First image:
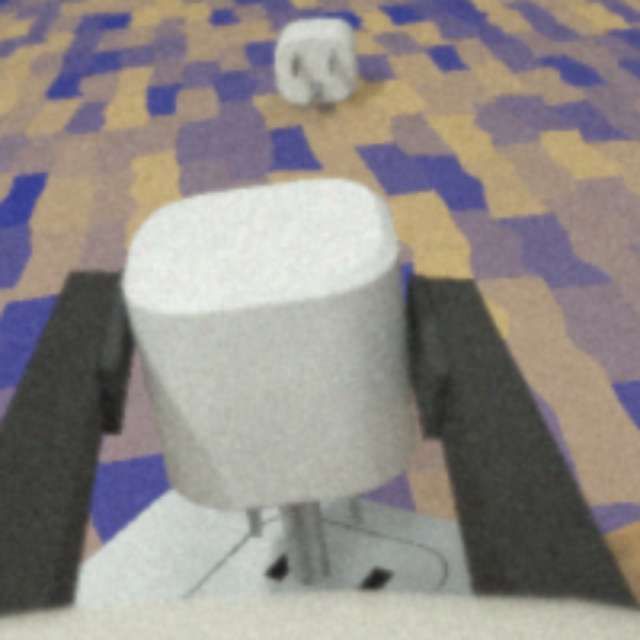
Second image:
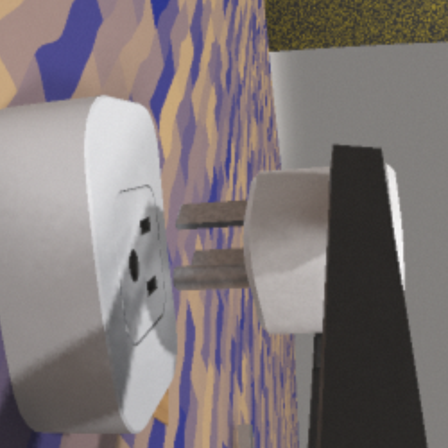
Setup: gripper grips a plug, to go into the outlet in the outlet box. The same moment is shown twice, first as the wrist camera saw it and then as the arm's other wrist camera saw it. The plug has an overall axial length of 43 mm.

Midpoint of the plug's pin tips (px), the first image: (308, 543)
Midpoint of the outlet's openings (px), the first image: (308, 596)
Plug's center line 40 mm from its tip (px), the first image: (261, 258)
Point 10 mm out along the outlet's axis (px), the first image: (301, 534)
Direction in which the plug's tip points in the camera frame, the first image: [0.15, 0.86, 0.49]
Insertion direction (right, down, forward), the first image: [0.11, 0.90, 0.43]
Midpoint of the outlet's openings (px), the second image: (142, 260)
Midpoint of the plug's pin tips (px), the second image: (180, 257)
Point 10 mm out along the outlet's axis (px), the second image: (190, 257)
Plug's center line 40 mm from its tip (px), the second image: (381, 246)
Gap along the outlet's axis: 7.9 mm
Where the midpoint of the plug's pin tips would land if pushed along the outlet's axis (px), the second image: (143, 260)
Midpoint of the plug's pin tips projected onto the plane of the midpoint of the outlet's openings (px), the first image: (313, 592)
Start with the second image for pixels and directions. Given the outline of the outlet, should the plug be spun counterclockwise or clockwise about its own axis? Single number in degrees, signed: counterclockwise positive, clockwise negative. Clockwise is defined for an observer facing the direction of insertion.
-33
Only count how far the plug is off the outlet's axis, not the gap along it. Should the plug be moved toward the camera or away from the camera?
toward the camera
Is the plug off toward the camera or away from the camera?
away from the camera
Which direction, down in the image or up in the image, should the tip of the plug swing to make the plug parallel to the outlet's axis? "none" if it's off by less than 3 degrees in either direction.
none
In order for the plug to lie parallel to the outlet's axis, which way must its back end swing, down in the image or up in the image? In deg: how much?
Up, 1 degree
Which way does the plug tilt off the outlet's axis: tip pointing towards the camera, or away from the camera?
Away
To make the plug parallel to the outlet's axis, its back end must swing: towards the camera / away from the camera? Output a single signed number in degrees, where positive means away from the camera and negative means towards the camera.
+4
